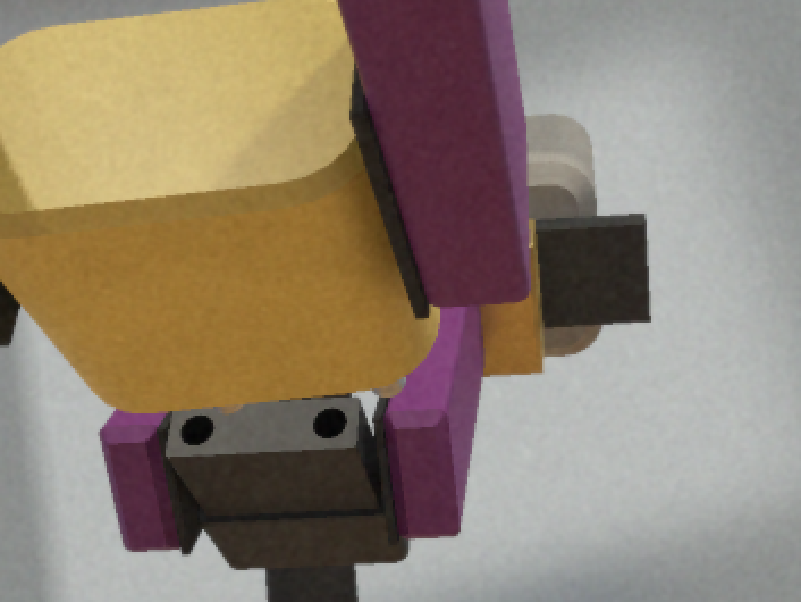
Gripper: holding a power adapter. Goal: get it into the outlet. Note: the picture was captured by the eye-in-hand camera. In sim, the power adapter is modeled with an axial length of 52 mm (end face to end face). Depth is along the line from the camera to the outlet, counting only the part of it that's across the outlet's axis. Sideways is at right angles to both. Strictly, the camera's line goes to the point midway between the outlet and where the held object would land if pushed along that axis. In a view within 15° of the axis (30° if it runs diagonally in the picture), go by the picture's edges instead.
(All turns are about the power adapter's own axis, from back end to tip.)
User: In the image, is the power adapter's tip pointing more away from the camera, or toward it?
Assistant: Away
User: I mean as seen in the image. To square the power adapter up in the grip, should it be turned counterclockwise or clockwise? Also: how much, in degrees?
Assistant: Clockwise, 3°
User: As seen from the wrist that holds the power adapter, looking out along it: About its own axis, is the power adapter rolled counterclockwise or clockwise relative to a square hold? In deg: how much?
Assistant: Counterclockwise, 3°
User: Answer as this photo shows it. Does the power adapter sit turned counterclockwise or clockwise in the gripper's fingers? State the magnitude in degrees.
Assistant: Counterclockwise, 3°
